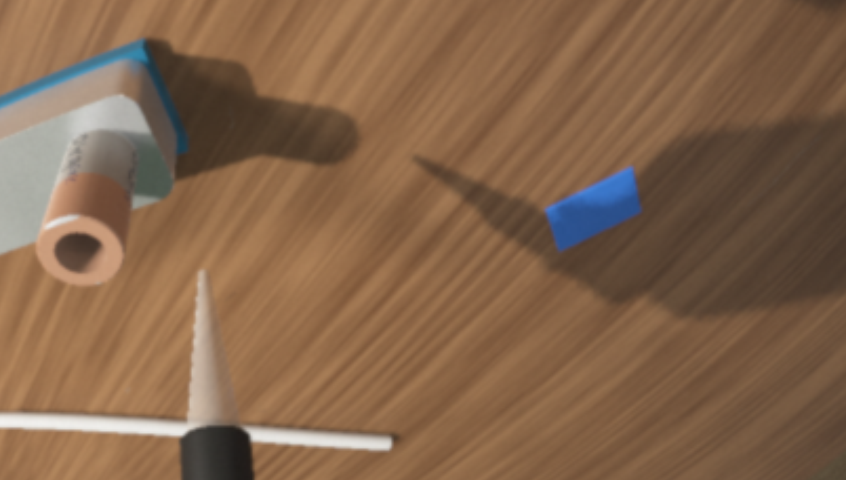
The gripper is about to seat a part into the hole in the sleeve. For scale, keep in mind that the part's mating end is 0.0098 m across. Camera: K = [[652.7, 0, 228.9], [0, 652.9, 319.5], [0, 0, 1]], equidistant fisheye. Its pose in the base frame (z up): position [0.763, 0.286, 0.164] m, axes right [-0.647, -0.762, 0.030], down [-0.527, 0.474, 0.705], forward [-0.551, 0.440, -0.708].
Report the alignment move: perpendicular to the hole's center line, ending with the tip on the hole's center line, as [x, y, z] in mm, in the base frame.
[19.6, 15.1, 0.0]
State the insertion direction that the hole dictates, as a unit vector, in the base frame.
[0.00, 0.00, -1.00]
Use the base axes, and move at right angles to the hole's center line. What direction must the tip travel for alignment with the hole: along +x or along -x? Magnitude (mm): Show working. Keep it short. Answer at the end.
Move right ≈ -24.7 mm, along [-0.77, -0.64, 0.00]
Move to the far side ≈ -1.0 mm, along [-0.64, 0.77, 0.00]
x: -24.7 × -0.77 + -1.0 × -0.64 = 19.7 mm
Final answer: 19.7 mm +x
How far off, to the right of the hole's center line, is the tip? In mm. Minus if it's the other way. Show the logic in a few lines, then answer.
Tip at (204, 271), hole at (80, 253)
Gap along the axis ≈ 0.5 mm
Pushed straight in, it lands at (204, 270)
Its miss has a component of 125.4 px right
Scale that way ≈ 5.07 px/mm
Offset = 125.4 / 5.07 = 24.7 mm
Final answer: 24.7
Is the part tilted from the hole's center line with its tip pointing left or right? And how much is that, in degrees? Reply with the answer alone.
6° left
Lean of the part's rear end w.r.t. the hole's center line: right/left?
right
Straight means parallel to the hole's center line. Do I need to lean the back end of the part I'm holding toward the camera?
Yes.
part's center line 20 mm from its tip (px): (210, 366)
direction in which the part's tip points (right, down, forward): [-0.07, -0.90, 0.42]
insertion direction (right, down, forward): [-0.03, -0.71, 0.71]
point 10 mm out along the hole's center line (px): (72, 287)
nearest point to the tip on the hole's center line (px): (79, 254)
